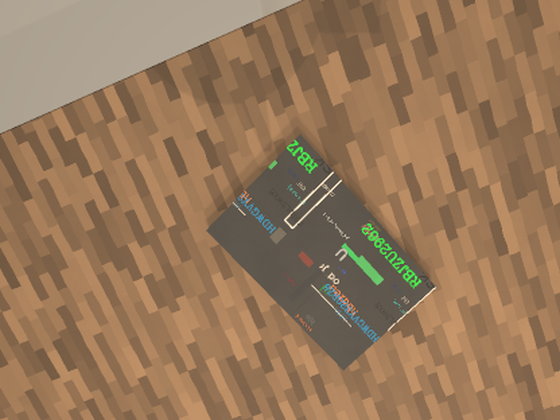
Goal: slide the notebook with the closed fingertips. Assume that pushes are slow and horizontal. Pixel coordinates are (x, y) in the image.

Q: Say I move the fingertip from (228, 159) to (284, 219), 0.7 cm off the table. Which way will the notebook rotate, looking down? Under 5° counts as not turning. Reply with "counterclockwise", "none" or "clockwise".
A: none
